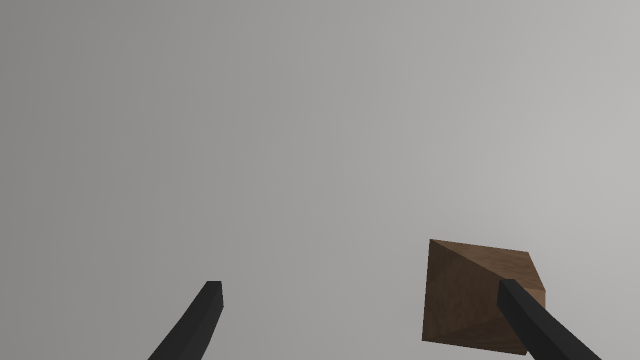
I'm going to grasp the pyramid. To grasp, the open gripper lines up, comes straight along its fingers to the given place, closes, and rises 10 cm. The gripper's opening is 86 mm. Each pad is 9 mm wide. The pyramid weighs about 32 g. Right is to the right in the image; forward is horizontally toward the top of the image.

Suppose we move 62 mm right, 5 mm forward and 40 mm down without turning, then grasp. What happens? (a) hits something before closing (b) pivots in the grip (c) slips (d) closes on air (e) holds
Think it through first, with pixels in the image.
Open fingertips: (399, 279) and (614, 277)
Their height above the table: 34 mm
Way in: clear.
The fingers overlap it by 28 mm from their tips.
Width at the pads: 25 mm
Once gripped, the pads press on it about 20° from head-on.
Weight: about 32 g
Center of mass: (489, 296)
The pads can hold that.
Answer: e

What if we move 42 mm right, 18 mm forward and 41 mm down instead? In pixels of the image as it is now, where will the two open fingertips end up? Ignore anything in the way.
(348, 245) and (557, 244)

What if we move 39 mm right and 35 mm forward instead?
(346, 183) and (608, 181)

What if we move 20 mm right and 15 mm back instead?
(284, 343) and (568, 342)

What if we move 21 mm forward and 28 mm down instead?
(242, 236) and (464, 234)

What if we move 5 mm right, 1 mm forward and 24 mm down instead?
(250, 289) and (485, 287)

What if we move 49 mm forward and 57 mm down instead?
(256, 183) and (441, 181)

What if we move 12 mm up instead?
(213, 295) and (513, 293)
